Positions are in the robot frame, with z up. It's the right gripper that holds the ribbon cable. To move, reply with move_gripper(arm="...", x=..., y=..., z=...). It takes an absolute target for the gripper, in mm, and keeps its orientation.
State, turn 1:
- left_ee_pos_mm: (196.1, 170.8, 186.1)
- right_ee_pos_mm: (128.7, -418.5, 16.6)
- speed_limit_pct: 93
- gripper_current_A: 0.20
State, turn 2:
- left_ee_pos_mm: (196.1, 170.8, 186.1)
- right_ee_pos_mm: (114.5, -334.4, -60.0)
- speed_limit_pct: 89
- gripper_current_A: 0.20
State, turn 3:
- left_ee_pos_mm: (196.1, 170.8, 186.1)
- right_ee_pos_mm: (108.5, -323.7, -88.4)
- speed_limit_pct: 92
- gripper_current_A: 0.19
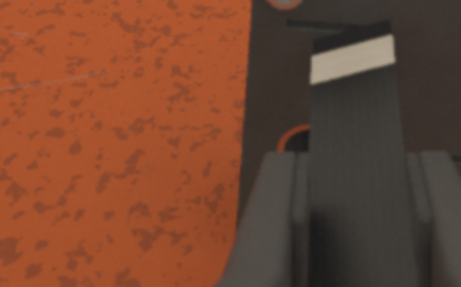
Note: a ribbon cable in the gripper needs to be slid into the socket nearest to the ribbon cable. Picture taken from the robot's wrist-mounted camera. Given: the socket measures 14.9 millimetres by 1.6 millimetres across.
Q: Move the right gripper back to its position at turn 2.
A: move_gripper(arm="right", x=114.5, y=-334.4, z=-60.0)
